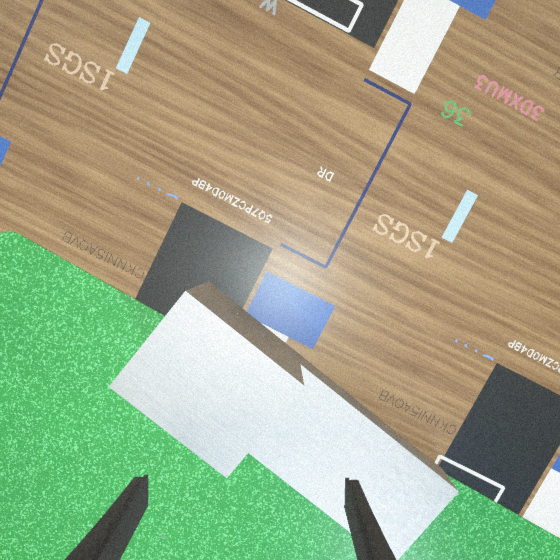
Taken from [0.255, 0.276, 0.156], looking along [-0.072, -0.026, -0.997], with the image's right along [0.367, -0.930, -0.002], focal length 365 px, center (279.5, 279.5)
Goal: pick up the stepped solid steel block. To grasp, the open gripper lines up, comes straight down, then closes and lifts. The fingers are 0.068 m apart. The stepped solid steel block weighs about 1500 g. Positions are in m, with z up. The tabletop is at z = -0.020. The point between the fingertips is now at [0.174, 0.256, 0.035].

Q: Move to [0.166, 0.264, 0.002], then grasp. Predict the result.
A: It slips out as the fingers close.
